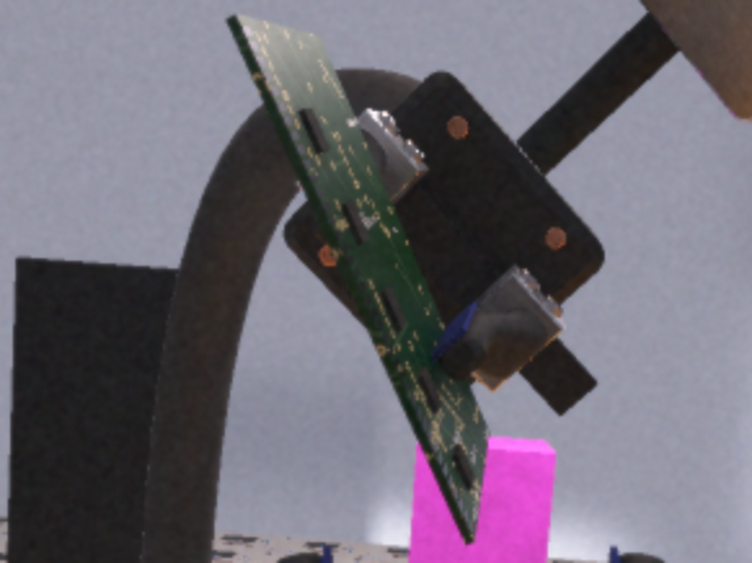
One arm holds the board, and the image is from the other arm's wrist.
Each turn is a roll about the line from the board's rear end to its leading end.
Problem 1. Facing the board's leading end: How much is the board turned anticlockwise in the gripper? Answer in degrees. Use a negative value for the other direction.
-21
